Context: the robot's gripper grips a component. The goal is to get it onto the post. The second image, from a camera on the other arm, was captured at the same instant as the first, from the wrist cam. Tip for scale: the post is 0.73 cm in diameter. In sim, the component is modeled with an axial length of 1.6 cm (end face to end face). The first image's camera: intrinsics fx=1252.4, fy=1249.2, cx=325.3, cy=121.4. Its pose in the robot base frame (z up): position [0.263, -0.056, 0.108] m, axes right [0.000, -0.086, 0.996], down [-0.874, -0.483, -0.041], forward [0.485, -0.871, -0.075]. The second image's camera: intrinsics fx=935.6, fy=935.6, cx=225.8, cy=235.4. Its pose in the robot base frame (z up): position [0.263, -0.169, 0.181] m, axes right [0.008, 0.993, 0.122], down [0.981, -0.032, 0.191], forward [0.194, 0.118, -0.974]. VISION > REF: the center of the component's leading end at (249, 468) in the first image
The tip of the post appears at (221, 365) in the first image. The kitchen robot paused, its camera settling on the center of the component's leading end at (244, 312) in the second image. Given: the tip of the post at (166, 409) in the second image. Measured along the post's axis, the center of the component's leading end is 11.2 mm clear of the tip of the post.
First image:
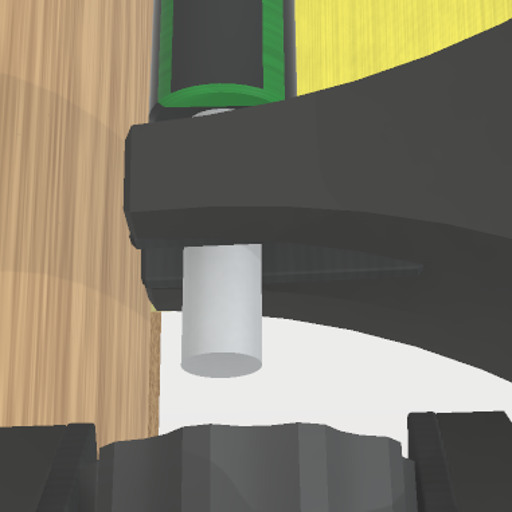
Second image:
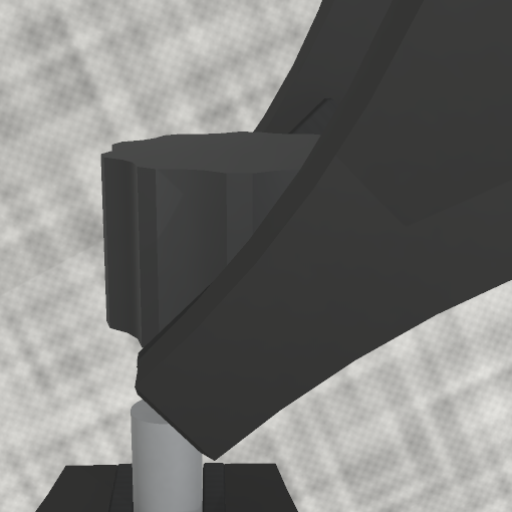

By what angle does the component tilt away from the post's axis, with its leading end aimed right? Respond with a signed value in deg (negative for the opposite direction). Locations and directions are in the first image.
-0.4
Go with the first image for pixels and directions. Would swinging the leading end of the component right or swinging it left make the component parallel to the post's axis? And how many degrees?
right, 0.4°
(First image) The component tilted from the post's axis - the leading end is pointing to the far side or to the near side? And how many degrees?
0.0°
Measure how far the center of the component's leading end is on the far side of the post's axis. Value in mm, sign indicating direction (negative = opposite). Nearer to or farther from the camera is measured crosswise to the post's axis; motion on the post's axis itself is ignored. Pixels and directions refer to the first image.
-8.0
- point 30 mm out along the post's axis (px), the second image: (160, 117)
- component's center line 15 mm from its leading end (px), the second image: (244, 160)
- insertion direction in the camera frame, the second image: [0.00, 0.97, 0.23]
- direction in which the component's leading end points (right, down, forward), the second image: [0.00, 0.97, 0.23]
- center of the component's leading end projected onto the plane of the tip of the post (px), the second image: (243, 419)
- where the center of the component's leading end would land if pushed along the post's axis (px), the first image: (248, 334)
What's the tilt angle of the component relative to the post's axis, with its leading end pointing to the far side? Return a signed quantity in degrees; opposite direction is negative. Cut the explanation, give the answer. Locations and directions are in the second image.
0.4
